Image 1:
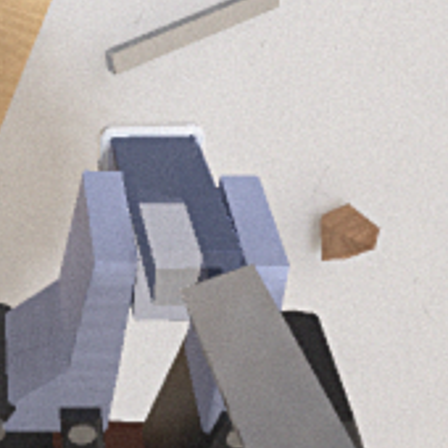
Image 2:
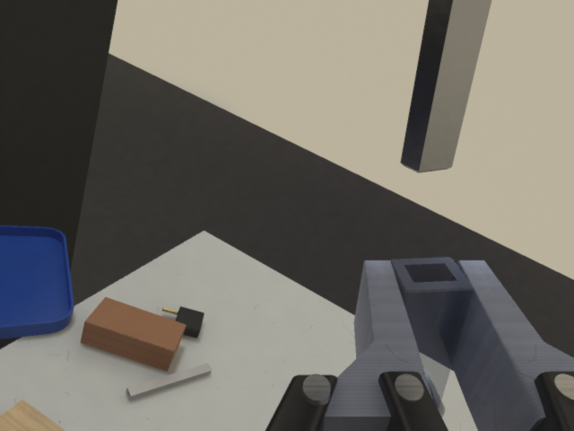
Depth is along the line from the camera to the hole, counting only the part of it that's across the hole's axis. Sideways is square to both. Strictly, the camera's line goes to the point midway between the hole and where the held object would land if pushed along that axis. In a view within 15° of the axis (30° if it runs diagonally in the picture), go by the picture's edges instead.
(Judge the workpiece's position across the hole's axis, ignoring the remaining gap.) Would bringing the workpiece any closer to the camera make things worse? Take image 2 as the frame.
No
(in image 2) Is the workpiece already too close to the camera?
No
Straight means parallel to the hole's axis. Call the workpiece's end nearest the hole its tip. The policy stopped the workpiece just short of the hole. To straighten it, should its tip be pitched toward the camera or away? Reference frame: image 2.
Its tip should be pitched away from the camera.
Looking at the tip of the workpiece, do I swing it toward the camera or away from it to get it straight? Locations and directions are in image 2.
Away
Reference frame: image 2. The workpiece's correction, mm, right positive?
5.3 mm
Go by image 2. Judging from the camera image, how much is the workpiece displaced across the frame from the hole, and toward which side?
5.3 mm toward the left
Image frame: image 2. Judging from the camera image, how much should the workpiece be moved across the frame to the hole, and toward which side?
5.3 mm toward the right
